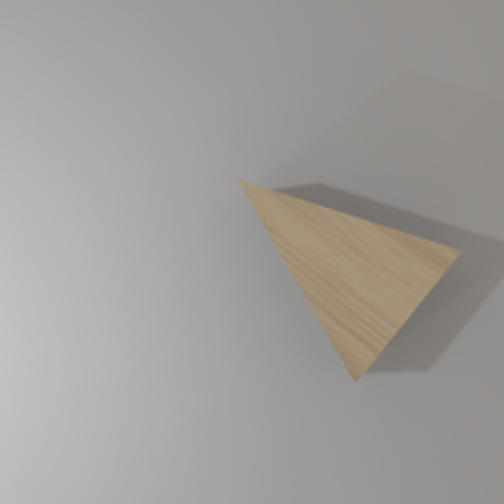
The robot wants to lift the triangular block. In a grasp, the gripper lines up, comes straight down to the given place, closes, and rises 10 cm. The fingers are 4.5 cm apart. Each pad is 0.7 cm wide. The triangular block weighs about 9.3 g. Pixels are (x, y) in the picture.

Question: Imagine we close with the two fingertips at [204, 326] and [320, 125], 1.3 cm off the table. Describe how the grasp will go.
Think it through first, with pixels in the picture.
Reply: Way in: clear.
The fingers overlap it by 1.1 cm from their tips.
Width at the pads: 0.9 cm
Once gripped, the pads press on it about 20° from head-on.
Weight: about 9.3 g
Center of mass: [349, 272], 1.9 cm horizontally from the middle of where it's gripped
The pads can hold that.
Answer: It's held firmly, and lifts cleanly.
